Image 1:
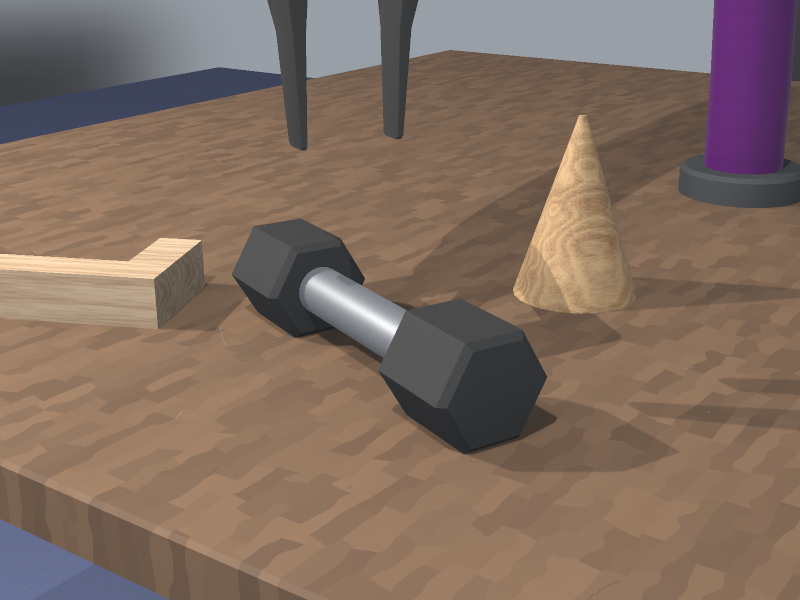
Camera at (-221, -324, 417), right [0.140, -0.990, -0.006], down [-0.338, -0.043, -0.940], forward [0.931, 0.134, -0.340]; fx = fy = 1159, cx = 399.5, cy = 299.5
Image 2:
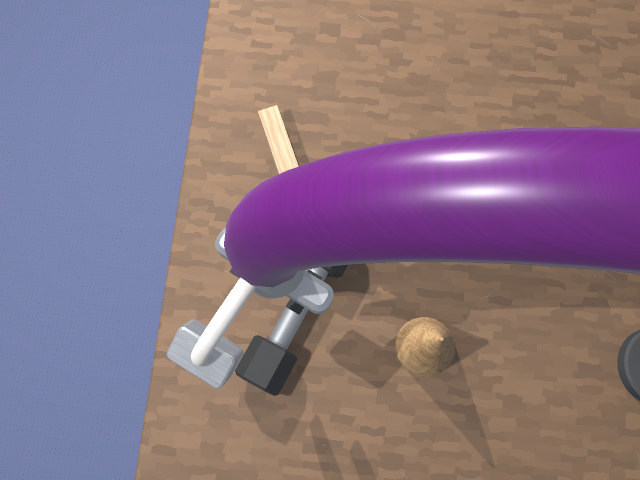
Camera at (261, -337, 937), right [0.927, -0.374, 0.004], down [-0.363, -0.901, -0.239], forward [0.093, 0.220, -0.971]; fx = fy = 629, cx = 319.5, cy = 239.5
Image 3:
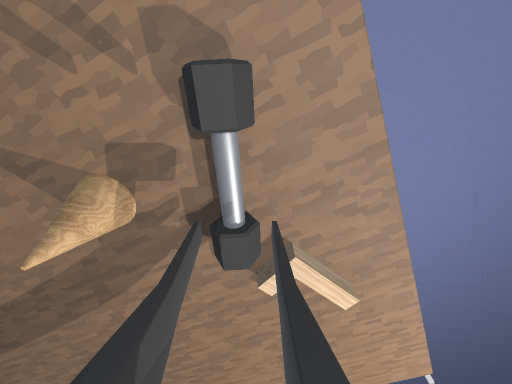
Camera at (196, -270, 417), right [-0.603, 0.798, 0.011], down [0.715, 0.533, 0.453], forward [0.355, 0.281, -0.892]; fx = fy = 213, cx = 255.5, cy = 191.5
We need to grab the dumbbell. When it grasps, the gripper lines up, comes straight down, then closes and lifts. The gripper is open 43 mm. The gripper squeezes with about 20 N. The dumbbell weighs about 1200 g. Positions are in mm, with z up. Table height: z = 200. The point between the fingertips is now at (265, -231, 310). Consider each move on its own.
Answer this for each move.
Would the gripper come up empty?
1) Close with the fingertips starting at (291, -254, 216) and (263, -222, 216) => No
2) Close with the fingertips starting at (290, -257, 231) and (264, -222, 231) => Yes
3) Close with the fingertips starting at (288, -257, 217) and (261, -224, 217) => No
